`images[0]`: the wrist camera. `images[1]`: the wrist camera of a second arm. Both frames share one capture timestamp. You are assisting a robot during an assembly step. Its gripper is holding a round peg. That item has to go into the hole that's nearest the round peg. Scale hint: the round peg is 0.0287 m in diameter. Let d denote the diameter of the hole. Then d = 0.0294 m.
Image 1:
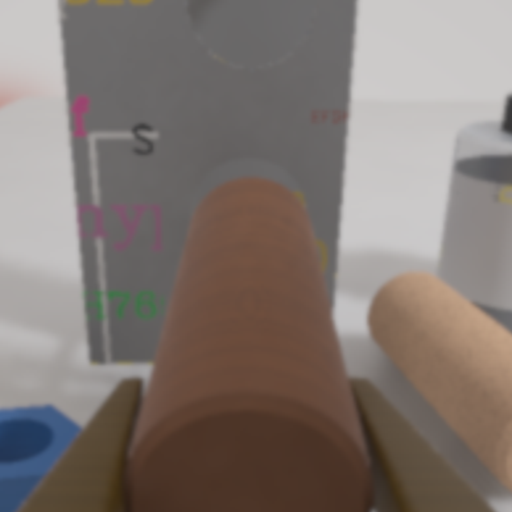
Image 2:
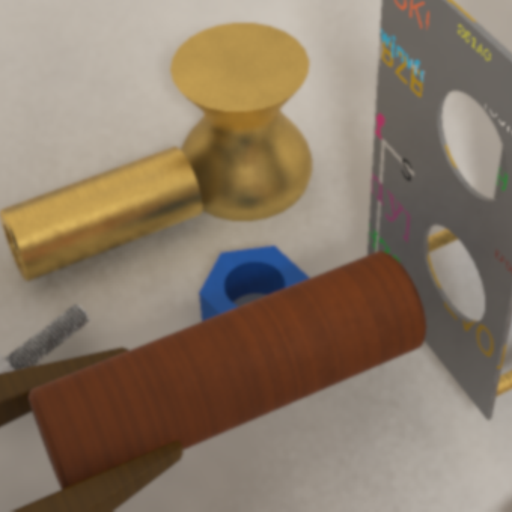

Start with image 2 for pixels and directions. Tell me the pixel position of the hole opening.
[453, 273]
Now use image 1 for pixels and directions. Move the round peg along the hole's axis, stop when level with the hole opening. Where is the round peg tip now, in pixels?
[247, 217]
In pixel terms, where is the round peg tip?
[250, 237]
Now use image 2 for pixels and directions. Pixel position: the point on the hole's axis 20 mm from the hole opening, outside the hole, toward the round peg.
[393, 301]
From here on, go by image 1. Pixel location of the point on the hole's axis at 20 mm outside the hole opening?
[251, 240]
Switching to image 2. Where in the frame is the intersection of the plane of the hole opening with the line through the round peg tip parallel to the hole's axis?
[453, 274]
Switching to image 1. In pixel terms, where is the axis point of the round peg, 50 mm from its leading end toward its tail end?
[249, 323]
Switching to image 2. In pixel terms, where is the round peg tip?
[401, 297]
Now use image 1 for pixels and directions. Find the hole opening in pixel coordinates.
[248, 216]
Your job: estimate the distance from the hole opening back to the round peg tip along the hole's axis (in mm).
17.2 mm
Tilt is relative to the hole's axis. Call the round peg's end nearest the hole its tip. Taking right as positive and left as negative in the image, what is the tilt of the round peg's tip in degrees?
3°
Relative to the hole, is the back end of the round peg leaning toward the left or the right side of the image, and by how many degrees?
Toward the left side, 3 degrees
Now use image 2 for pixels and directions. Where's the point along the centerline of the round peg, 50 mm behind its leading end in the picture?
[237, 366]
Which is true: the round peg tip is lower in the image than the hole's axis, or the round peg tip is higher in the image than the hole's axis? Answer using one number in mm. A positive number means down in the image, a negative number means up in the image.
+0.1
